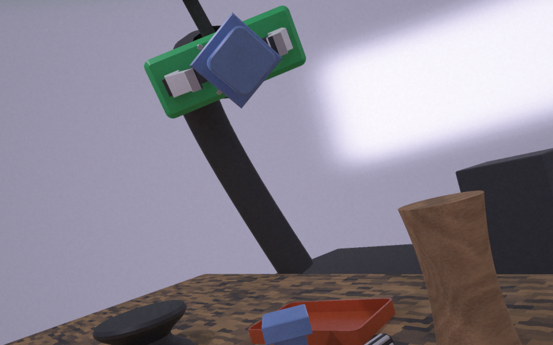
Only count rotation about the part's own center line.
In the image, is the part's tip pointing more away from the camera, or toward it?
Toward

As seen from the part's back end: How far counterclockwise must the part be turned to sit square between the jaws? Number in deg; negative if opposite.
27.7
